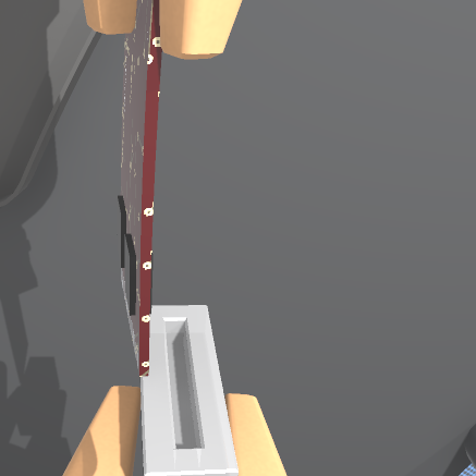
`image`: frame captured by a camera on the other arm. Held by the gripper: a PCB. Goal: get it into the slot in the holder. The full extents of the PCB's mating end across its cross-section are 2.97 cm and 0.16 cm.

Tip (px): (133, 321)
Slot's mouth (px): (180, 374)
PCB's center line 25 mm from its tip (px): (133, 203)
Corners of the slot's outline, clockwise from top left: (165, 319), (184, 319), (201, 446), (176, 447)
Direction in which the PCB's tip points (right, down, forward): [-0.11, 0.76, 0.64]
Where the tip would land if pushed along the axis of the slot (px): (133, 326)
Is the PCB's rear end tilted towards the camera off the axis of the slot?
Yes
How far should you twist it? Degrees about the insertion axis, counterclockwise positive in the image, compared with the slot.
-7
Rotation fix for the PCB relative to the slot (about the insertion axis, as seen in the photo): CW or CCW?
CW
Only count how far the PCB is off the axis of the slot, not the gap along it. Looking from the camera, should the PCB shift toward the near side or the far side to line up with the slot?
Near side
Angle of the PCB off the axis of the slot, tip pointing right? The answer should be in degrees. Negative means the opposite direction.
-1
